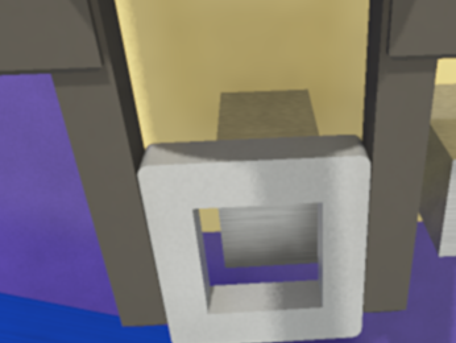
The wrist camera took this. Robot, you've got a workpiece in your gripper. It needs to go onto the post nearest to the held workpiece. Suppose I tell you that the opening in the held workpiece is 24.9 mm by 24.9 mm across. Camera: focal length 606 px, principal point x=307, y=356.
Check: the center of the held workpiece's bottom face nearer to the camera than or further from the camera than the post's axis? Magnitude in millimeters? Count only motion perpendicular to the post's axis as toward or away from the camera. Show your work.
Leading end at x=260, y=235, post at x=273, y=219
Gap along the axis ≈ 6.3 mm
Pushed straight on, it lands at x=260, y=221
Its miss has a component of 0.8 px further from the camera
Scale that way ≈ 4.03 px/mm
Offset = 0.8 / 4.03 = 0.2 mm
=> Further, 0.2 mm
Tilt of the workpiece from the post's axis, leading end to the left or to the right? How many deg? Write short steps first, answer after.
Leading end at x=260, y=235
10 mm back along its center line: x=261, y=259
If it were straight, that would be at x=261, y=259
The difference has a component of 0.2 px to the right
At about 4.91 px/mm, that's 0.2 / 4.91 = 0.0 mm
Its rear end leans asin(0.0 / 10) = 0° that way
=> 0 degrees
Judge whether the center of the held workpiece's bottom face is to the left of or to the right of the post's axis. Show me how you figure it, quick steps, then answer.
Leading end at x=260, y=235, post at x=273, y=219
Gap along the axis ≈ 6.3 mm
Pushed straight on, it lands at x=260, y=221
Its miss has a component of 13.3 px to the left
Scale that way ≈ 4.46 px/mm
Offset = 13.3 / 4.46 = 3.0 mm
=> Left
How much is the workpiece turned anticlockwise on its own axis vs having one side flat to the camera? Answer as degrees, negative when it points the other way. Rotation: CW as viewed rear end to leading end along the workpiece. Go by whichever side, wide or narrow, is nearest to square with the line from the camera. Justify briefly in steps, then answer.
Across its leading end, its midline runs from x=161, y=240 to x=357, y=230
Square to the camera, that would run from x=161, y=238 to x=357, y=231
So it's rolled about 1° anticlockwise
=> 1
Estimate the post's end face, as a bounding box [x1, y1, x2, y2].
[213, 165, 327, 268]
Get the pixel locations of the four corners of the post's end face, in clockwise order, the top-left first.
x=213, y=171, x=327, y=165, x=326, y=262, x=225, y=268
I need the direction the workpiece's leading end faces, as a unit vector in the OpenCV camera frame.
[-0.08, -0.65, 0.75]
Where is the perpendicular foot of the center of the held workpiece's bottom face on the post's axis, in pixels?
x=274, y=233
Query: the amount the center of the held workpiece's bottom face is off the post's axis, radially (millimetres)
3.0 mm
